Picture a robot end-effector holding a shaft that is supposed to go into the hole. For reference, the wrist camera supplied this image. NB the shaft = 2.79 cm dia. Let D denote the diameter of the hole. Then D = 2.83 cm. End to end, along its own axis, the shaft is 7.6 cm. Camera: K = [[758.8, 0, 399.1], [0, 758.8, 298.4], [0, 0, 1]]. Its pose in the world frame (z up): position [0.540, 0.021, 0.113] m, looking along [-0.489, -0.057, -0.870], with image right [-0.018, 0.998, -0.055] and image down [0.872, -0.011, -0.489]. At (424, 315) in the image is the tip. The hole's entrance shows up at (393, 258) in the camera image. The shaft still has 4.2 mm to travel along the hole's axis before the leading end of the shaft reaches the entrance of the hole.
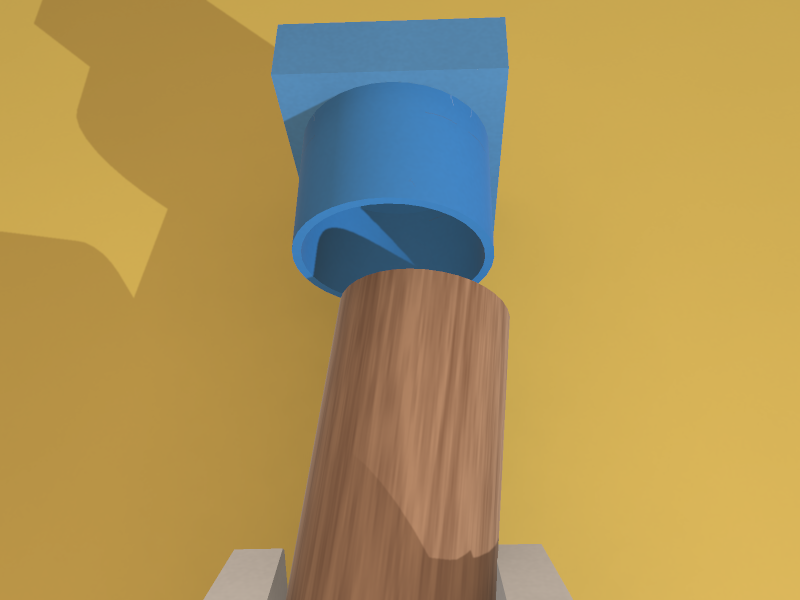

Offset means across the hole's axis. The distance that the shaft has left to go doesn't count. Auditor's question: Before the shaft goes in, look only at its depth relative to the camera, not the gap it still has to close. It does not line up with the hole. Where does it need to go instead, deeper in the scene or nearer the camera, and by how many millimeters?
Nearer the camera, 10.7 mm

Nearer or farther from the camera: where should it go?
nearer

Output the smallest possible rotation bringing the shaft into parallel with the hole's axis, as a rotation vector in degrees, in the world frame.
[0, 2, 6]

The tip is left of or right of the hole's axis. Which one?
Right

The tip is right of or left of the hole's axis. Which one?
Right

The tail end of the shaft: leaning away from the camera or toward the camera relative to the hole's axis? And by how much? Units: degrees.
Toward, 1.2°

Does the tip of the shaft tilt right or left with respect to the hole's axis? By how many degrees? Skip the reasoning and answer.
Right, 5.6°

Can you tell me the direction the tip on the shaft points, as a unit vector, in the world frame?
[-0.99, 0.10, -0.03]

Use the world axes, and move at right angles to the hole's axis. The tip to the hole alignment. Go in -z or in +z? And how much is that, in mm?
+z, 11.0 mm

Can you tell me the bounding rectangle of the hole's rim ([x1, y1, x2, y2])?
[301, 203, 484, 302]

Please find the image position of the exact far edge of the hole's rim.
(393, 302)

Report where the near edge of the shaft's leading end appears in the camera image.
(426, 269)

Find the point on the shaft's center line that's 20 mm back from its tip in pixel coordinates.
(410, 430)

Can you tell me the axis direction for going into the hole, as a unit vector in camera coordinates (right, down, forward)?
[0.02, -0.87, 0.49]

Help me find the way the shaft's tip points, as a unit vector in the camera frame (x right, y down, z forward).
[0.12, -0.86, 0.50]

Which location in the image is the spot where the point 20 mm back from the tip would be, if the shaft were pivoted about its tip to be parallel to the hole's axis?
(423, 432)

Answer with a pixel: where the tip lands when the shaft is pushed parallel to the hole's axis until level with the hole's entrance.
(424, 293)
